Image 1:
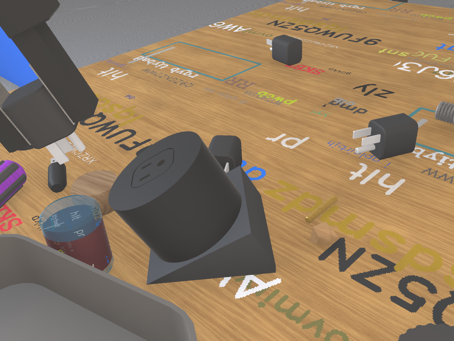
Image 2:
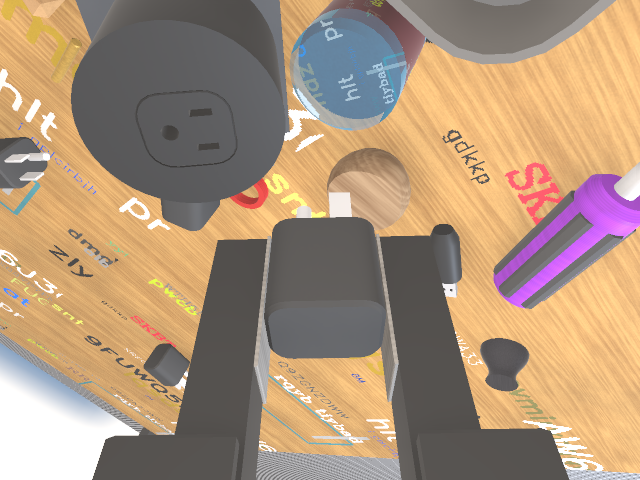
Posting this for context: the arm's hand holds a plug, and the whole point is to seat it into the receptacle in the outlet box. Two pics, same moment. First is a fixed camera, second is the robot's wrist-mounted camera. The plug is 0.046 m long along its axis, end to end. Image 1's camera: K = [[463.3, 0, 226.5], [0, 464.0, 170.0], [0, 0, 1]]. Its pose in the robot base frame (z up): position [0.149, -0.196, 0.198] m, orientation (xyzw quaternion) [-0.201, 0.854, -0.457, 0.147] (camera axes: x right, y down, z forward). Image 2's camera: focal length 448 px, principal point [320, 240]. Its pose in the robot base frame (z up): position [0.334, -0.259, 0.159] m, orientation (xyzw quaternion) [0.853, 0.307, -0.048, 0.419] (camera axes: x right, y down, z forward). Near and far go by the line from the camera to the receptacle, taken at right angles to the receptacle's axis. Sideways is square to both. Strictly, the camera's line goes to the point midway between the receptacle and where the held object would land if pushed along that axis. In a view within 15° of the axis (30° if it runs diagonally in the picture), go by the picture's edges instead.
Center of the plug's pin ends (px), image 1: [74, 153]
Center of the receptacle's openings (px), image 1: [152, 167]
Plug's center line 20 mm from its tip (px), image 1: [54, 127]
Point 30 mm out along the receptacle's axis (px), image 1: [120, 128]
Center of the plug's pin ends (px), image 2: [322, 209]
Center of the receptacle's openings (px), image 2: [188, 131]
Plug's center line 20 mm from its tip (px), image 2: [323, 255]
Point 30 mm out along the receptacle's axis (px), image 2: [179, 190]
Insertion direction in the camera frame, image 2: [-0.12, -0.72, 0.69]
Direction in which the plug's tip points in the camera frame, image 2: [-0.01, -0.70, 0.72]
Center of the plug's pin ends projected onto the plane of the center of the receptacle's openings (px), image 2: [313, 159]
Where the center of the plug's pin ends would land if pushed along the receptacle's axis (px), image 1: [102, 183]
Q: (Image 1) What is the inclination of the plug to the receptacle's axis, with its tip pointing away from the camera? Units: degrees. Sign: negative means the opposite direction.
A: 5
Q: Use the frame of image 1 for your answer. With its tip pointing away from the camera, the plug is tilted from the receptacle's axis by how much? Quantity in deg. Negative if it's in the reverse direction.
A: 5
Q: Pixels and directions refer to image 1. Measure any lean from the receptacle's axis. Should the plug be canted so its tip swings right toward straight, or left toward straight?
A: Right
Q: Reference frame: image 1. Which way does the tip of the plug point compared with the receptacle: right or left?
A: Left
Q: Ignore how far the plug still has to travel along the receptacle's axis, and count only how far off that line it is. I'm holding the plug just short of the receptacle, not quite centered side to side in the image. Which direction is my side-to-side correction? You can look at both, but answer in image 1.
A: Rightward.
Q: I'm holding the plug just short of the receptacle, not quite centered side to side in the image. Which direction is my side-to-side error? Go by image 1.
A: Leftward.
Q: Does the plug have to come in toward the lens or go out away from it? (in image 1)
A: in
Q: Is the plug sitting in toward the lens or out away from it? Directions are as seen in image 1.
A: out
